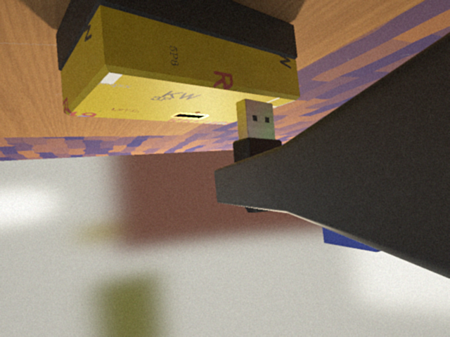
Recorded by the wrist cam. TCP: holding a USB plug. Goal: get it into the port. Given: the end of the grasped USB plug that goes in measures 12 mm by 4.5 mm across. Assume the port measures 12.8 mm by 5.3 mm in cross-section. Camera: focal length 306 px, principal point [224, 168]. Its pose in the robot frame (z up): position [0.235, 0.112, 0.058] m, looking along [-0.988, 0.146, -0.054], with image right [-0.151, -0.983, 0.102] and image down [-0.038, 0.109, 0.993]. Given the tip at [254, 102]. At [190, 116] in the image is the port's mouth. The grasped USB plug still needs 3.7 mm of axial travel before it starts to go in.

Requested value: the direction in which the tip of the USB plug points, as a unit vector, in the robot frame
[-0.03, -0.03, -1.00]

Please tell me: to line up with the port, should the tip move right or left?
left

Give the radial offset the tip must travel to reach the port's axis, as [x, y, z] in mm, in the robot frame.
[-20.6, 26.1, 0.0]

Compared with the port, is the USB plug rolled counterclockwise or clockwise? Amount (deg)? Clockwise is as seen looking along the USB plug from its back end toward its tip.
0 deg

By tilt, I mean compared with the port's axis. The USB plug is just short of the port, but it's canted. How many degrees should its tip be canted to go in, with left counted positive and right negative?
+2°

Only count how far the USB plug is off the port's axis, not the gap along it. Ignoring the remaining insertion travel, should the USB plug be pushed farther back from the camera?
Yes.

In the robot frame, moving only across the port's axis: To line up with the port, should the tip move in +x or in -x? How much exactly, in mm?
-x, 21 mm

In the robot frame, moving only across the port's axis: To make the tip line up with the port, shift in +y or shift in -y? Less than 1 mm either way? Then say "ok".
+y

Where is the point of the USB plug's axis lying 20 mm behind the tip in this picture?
[259, 166]

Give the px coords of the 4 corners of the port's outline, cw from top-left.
[172, 116], [179, 113], [207, 115], [199, 118]

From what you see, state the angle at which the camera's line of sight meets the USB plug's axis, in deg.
74 deg

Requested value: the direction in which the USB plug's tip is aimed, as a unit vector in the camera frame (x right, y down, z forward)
[-0.07, -0.99, 0.08]

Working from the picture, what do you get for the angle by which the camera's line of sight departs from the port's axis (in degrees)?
77 deg

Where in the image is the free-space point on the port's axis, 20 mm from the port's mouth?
[194, 166]

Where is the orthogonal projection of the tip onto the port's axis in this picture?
[190, 125]

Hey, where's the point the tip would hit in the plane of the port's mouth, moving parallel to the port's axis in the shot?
[253, 91]
